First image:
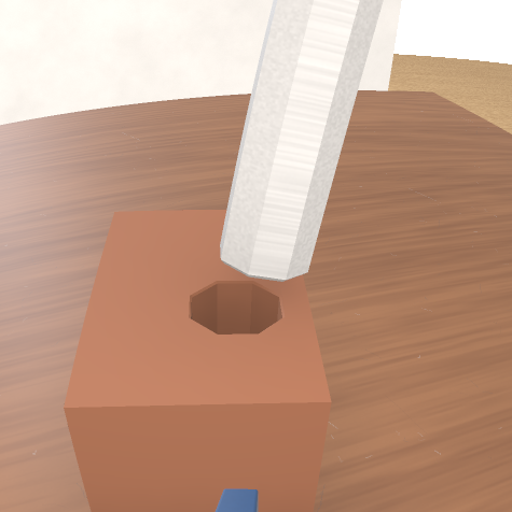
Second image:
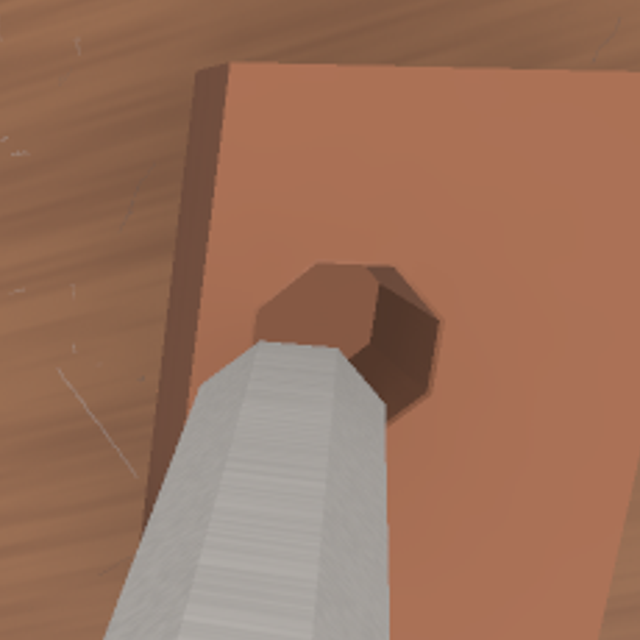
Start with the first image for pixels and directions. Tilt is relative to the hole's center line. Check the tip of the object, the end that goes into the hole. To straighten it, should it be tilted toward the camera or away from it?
Away from it

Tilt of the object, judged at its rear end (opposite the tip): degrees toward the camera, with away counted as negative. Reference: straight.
-6°

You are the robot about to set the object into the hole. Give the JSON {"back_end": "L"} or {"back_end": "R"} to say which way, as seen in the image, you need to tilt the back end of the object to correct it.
{"back_end": "L"}

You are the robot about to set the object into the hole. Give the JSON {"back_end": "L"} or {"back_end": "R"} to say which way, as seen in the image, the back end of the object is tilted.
{"back_end": "R"}

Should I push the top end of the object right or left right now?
Left

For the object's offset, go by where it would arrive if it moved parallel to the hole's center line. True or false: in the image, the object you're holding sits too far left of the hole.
False

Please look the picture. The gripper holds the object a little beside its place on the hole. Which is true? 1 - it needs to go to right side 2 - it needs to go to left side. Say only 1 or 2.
2

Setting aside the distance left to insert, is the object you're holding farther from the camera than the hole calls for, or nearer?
Farther
